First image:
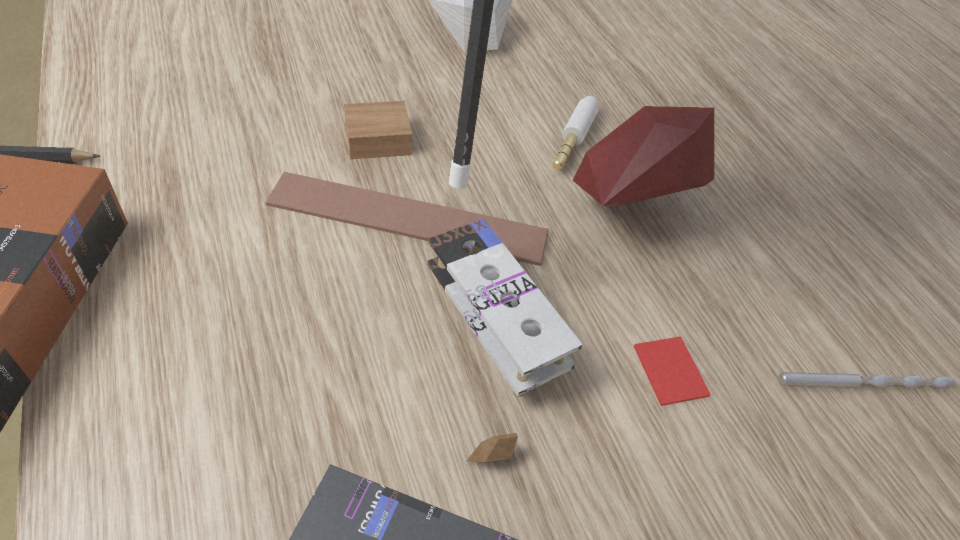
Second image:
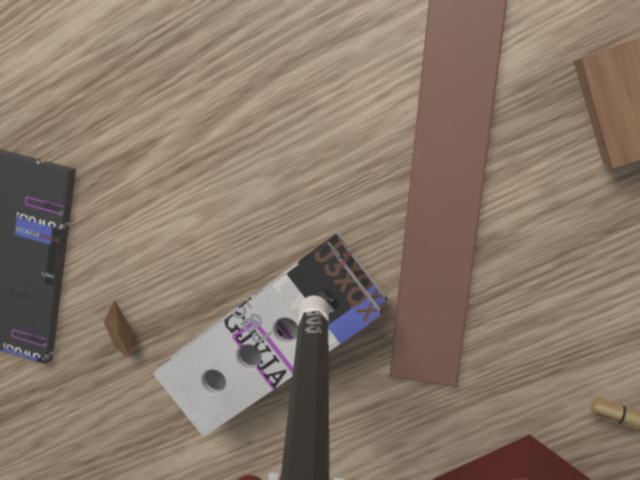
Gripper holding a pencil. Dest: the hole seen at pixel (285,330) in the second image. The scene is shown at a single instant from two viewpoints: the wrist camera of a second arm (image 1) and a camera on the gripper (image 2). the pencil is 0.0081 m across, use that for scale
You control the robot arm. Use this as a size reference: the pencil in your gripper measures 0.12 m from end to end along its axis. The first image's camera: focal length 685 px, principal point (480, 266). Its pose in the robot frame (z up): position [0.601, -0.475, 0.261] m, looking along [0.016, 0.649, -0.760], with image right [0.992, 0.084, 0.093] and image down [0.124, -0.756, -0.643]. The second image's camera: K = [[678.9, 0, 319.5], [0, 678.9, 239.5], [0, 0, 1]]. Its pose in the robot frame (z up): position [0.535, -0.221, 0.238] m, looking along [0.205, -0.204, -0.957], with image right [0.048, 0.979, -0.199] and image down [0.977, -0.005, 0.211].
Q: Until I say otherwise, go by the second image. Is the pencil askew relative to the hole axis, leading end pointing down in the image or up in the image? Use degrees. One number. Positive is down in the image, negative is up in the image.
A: -1
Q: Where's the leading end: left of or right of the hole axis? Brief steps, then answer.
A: Leading end at (314, 308), hole at (285, 330)
Gap along the axis ≈ 32.9 mm
Pushed straight in, it lands at (335, 277)
Its miss has a component of 49.7 px right
Scale that way ≈ 2.97 px/mm
Offset = 49.7 / 2.97 = 16.7 mm
Answer: right
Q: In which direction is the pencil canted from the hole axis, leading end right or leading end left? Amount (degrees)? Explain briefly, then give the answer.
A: Leading end at (314, 308)
50 mm back along its center line: (309, 389)
If it were straight, that would be at (264, 382)
The difference has a component of 44.4 px right
At about 4.71 px/mm, that's 44.4 / 4.71 = 9.4 mm
Its tail end leans asin(9.4 / 50) = 11° that way, so its leading end points left
Answer: left, 11°
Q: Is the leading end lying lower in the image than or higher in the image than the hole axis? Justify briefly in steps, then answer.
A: Leading end at (314, 308), hole at (285, 330)
Gap along the axis ≈ 32.9 mm
Pushed straight in, it lands at (335, 277)
Its miss has a component of 56.9 px up in the image
Scale that way ≈ 2.9 px/mm
Offset = 56.9 / 2.9 = 19.6 mm
Answer: higher
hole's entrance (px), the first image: (490, 272)
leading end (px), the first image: (458, 185)
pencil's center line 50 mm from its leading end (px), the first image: (473, 74)
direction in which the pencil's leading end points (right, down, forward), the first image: [-0.14, 0.77, 0.62]
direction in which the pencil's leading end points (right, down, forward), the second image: [0.01, -0.24, 0.97]
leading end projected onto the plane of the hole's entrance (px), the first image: (453, 237)
